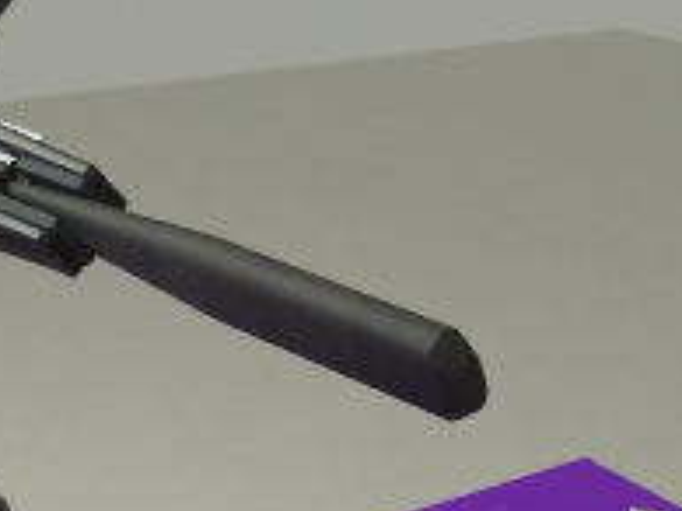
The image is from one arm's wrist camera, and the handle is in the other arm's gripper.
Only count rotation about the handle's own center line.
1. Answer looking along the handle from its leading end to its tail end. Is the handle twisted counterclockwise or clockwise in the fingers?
Clockwise
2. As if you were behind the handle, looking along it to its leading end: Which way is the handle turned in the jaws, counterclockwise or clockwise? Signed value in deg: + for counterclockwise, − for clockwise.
17.4
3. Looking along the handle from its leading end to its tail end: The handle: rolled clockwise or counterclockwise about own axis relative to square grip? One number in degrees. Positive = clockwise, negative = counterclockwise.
17.4
